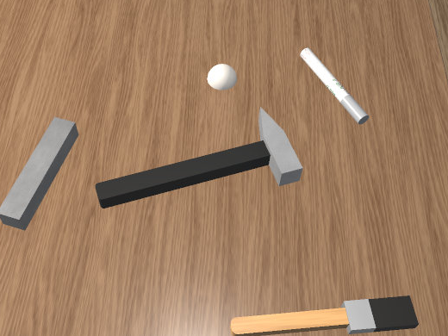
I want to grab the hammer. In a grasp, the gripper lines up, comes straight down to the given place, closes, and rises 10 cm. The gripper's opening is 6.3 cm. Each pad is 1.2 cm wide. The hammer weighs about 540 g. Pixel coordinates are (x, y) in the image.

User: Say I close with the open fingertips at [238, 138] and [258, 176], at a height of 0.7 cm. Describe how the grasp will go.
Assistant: It's held firmly, and lifts cleanly.
